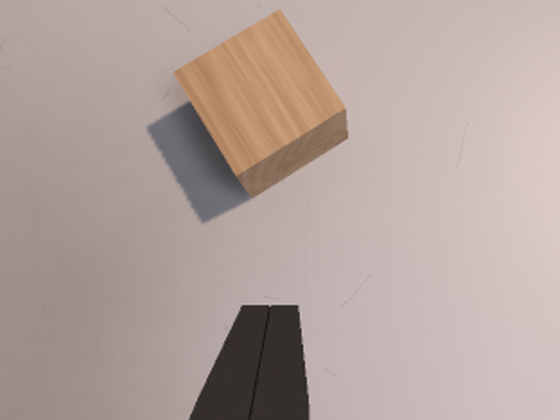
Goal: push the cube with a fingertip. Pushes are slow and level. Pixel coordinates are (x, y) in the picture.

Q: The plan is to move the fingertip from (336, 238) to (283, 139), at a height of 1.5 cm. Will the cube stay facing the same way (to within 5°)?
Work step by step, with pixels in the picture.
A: In the picture, it goes mostly up.
The center of mass is at (265, 107).
The push's line passes through the center of mass.
Pushing up, through the center of mass, slides it with almost no turn.
Answer: Yes
